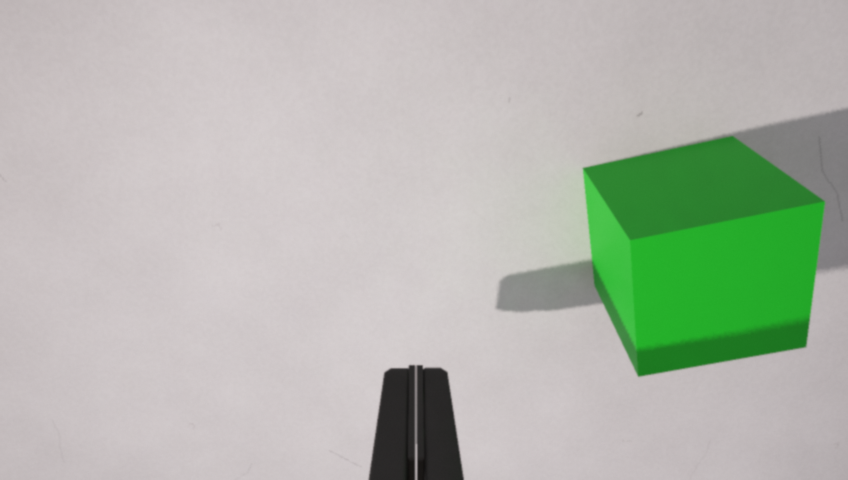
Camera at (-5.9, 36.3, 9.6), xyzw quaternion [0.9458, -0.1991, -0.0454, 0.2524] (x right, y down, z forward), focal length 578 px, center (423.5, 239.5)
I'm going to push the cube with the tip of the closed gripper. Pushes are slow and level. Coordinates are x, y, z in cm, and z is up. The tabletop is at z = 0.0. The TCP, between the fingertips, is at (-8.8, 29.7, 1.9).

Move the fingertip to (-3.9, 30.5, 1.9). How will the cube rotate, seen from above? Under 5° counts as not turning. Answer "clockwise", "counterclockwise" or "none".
clockwise

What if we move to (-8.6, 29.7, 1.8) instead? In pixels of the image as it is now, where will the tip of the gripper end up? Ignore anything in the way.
(425, 372)

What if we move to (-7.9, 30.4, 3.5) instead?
(452, 408)
